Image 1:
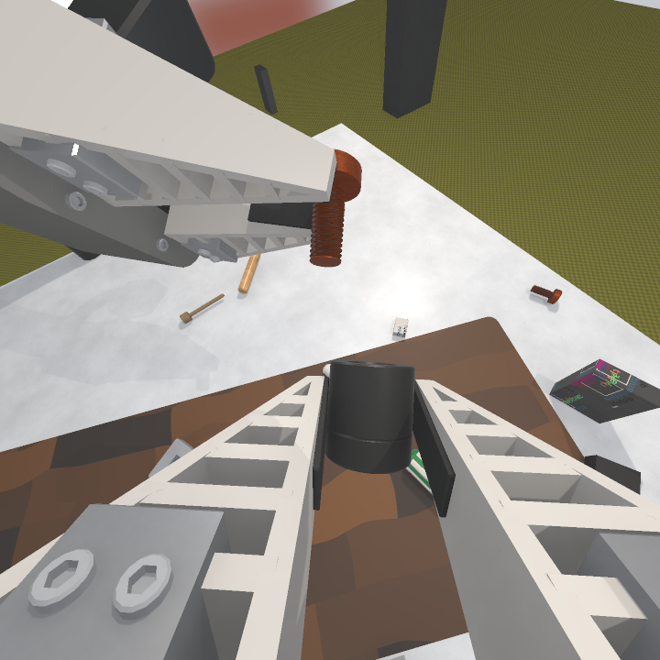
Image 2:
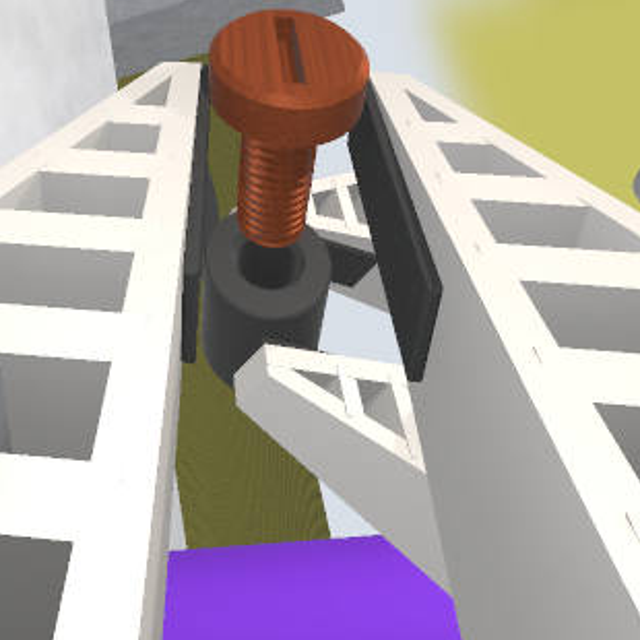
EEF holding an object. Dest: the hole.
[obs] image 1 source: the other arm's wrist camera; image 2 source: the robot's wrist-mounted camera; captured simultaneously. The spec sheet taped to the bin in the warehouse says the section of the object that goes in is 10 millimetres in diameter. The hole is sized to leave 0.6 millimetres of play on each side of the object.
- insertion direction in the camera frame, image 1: [-0.06, 1.00, -0.06]
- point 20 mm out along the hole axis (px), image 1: [375, 293]
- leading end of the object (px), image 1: [325, 262]
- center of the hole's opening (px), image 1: [371, 363]
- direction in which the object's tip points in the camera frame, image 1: [-0.06, 1.00, -0.06]
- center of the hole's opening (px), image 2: [267, 257]
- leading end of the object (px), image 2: [270, 219]
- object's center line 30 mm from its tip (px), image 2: [288, 49]
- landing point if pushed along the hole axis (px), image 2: [257, 339]
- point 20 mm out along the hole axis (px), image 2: [275, 180]
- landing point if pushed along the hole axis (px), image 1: [318, 359]
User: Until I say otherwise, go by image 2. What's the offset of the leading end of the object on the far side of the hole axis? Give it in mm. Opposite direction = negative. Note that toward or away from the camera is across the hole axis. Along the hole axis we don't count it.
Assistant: -15.8
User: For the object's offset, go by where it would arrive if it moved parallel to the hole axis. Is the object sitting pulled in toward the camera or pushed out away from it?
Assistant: Pulled in toward the camera, 15.8 mm.
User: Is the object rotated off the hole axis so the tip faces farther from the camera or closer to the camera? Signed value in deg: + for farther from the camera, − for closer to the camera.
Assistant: 0
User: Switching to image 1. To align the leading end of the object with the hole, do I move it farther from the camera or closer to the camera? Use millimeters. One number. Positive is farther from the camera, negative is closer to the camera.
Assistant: -3.6
